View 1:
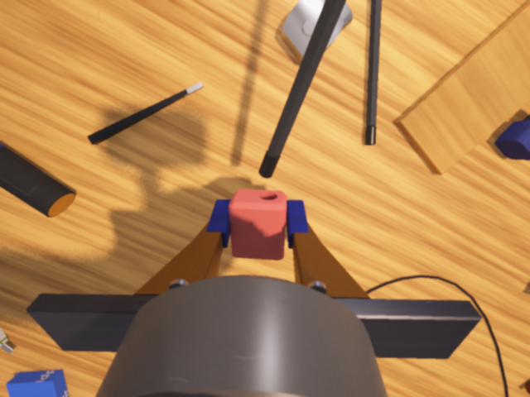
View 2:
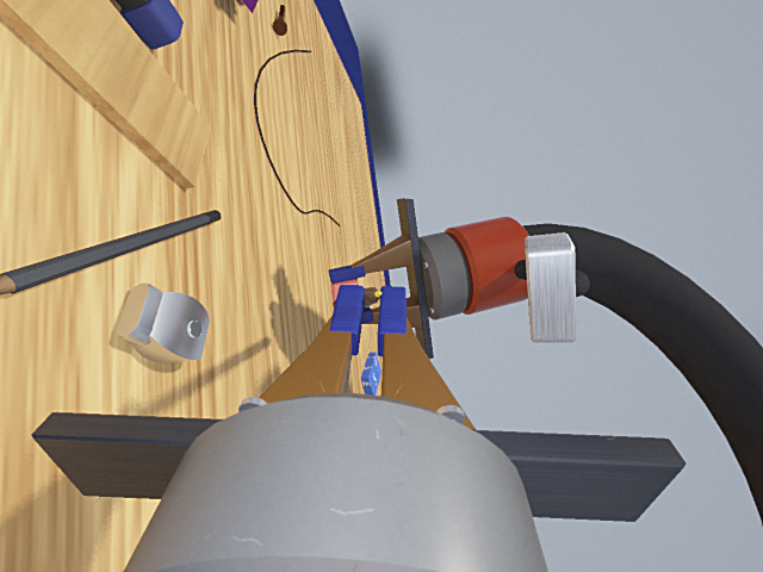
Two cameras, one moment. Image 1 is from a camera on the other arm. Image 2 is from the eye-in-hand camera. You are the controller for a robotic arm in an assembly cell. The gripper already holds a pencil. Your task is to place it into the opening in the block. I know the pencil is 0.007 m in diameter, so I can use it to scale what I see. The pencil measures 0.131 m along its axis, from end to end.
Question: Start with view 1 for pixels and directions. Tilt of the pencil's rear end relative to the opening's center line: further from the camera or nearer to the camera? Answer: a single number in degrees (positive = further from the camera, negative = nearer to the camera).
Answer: -12
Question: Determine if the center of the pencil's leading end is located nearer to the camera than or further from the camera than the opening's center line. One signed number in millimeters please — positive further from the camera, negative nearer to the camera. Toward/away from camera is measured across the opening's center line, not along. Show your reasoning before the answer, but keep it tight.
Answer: View 1: leading end at (264, 175), opening at (268, 196)
View 2: leading end at (337, 304), opening at (345, 296)
Let g be the gap along the axis, d the offset away from view 1's camera, and s the offset to the right in view 1
s ≈ -2.0 mm
In view 1 it looks 9.9 mm out along the axis: 0.91 g + 0.41 d = 9.9
In view 2 it looks -5.1 mm across the axis (right is positive): -0.97 d - 0.23 s = -5.1
Solving: g = 8.3 mm, d = 5.7 mm
=> 5.7
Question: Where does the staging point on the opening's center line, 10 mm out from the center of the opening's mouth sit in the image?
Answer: (268, 176)
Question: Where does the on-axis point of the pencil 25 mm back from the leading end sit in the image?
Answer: (284, 127)
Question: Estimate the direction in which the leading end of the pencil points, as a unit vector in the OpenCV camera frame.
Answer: [-0.33, 0.75, 0.58]
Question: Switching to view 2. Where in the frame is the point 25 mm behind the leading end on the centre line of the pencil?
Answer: (341, 303)
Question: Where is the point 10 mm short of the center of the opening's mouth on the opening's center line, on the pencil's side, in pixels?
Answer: (345, 300)
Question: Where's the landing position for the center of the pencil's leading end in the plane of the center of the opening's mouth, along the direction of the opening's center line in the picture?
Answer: (337, 300)
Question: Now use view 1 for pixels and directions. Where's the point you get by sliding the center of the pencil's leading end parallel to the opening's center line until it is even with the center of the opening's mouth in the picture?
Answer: (264, 191)
